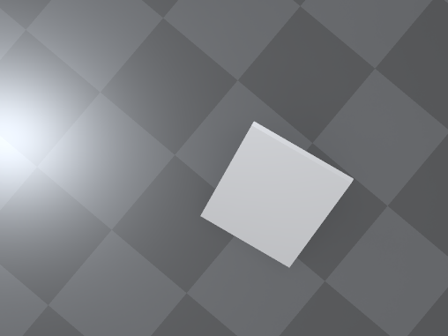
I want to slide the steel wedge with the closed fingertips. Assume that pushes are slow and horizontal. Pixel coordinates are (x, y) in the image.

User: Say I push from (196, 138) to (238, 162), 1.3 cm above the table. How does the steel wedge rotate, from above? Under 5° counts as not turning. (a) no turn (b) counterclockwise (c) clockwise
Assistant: a
